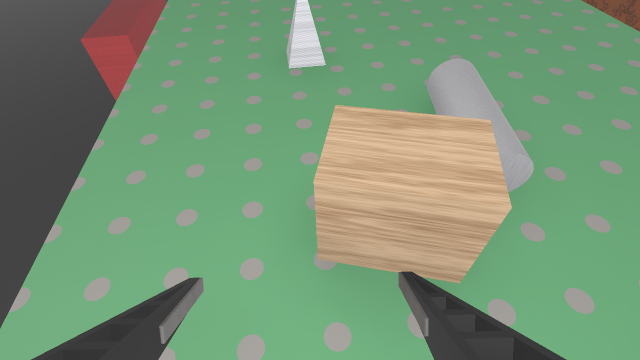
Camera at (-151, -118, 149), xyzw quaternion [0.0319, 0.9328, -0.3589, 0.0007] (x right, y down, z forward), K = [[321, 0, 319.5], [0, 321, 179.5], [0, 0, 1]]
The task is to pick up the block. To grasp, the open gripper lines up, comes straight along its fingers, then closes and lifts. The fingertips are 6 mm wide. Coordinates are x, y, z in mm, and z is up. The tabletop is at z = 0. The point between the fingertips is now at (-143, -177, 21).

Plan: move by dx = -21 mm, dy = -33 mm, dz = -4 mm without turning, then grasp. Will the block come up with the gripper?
No

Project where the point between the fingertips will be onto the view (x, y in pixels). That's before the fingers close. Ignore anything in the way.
(342, 218)

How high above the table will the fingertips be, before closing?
18 mm

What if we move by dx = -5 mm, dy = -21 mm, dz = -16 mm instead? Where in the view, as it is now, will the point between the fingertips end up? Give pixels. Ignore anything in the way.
(312, 254)

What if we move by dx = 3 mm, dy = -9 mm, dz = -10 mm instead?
(296, 272)
